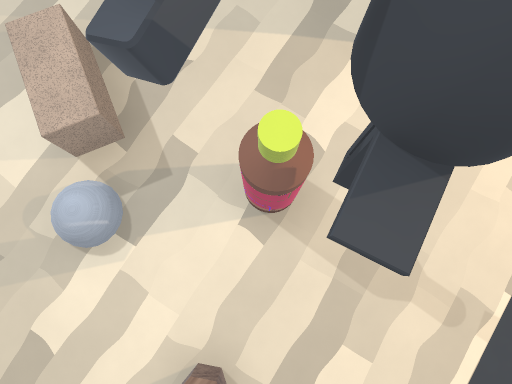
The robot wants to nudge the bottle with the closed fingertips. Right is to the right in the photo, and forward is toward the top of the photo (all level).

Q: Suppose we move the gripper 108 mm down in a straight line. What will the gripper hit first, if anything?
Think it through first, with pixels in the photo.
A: Path of the gripper's tip: (349, 171) to (320, 200)
Height above the table: 153 mm to 46 mm
Nothing is in the way.
Answer: Nothing
